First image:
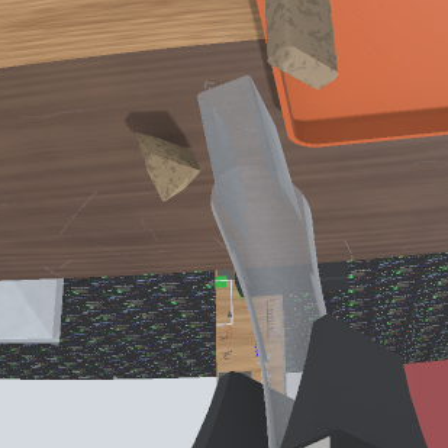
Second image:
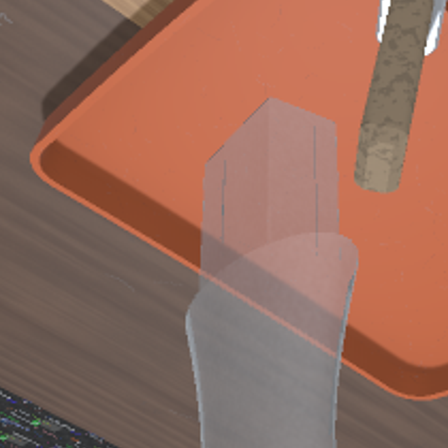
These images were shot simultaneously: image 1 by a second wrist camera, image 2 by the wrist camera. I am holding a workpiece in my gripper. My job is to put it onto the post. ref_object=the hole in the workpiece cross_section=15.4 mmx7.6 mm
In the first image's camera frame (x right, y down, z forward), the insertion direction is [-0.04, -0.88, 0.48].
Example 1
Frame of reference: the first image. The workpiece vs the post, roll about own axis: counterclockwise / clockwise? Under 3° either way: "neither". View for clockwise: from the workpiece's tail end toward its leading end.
Clockwise
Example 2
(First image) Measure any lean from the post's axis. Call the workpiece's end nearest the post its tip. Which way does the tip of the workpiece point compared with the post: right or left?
Left
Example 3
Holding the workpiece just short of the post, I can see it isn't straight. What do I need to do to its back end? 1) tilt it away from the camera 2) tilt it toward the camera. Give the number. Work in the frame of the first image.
1
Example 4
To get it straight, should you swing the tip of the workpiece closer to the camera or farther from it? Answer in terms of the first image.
closer
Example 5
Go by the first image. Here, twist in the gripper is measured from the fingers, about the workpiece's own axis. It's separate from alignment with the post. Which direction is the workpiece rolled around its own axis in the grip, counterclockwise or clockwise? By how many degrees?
31° clockwise
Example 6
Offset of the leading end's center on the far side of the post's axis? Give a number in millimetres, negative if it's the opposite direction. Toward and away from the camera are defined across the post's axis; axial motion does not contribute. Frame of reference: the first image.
9
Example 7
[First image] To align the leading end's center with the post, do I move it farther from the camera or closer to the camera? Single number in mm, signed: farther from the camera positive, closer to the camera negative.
-9
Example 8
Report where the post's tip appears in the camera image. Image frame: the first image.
(304, 74)
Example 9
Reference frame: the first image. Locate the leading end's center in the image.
(237, 111)
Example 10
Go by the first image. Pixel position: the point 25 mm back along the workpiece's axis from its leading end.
(264, 215)
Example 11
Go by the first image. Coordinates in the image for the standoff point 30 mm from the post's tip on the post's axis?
(314, 218)
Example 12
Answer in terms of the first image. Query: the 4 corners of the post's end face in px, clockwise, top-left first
(276, 67), (289, 59), (330, 82), (317, 89)
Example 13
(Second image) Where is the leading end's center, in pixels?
(268, 143)
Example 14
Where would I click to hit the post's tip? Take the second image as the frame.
(377, 167)
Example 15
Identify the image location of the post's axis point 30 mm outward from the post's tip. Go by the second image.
(340, 341)
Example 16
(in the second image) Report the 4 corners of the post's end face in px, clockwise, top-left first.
(369, 140), (393, 145), (385, 193), (363, 189)
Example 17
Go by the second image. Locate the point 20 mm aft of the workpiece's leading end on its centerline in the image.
(267, 262)
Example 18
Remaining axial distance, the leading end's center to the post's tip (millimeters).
2 mm
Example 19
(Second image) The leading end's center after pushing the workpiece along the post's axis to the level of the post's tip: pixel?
(271, 134)
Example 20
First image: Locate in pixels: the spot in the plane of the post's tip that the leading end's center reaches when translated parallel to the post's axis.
(237, 104)
